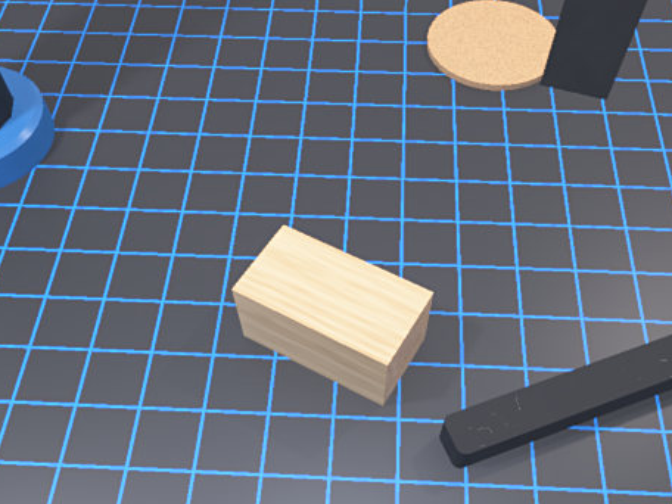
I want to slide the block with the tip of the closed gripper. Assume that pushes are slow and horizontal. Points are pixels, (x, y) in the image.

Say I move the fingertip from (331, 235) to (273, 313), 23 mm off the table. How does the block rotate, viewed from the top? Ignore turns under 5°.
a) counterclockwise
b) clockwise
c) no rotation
a
